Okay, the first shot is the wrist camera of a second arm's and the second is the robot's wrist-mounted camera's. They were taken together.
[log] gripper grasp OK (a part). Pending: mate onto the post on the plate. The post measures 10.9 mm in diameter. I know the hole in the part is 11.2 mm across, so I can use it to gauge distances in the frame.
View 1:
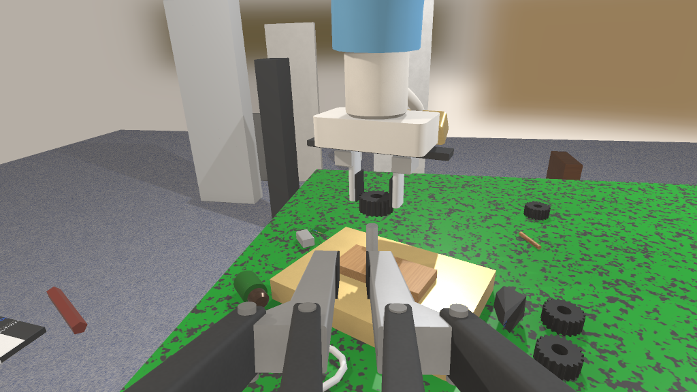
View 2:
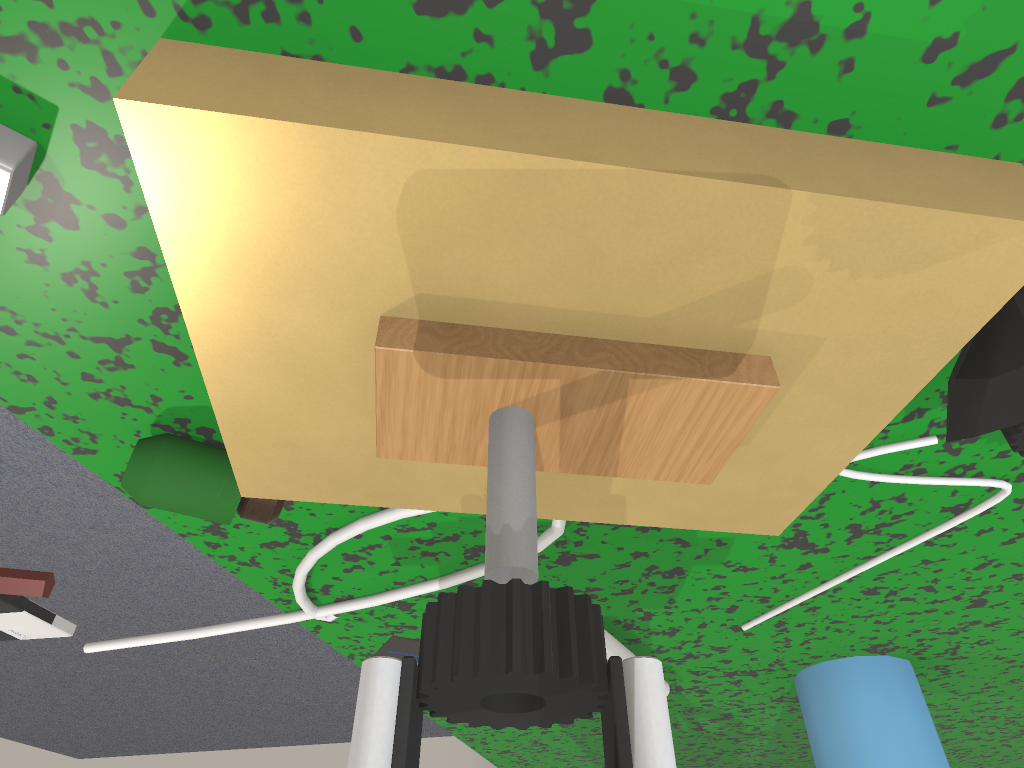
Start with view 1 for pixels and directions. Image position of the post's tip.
(372, 225)
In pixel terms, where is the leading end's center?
(376, 210)
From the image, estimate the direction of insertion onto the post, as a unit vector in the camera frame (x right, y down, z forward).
[0.02, 0.92, 0.38]
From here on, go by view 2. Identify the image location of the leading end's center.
(512, 618)
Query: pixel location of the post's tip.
(511, 578)
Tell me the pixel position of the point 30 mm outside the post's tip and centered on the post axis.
(511, 744)
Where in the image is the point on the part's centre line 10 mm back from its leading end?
(512, 676)
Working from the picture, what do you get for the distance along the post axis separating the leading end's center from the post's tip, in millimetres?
11.8 mm
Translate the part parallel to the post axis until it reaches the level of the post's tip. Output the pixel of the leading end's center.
(512, 556)
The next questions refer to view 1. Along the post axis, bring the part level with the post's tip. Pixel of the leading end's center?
(376, 221)
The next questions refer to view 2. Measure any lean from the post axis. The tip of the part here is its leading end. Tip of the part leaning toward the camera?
No
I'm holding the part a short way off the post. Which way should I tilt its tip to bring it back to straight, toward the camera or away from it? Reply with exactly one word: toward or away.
toward
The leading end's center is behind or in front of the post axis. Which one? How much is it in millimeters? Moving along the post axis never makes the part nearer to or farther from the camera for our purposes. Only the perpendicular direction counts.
In front, 9.7 mm
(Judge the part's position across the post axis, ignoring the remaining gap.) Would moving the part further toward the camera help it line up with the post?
No
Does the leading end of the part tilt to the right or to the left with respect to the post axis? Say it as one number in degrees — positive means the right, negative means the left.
-0.1
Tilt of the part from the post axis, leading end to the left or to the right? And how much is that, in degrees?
Left, 0.1°
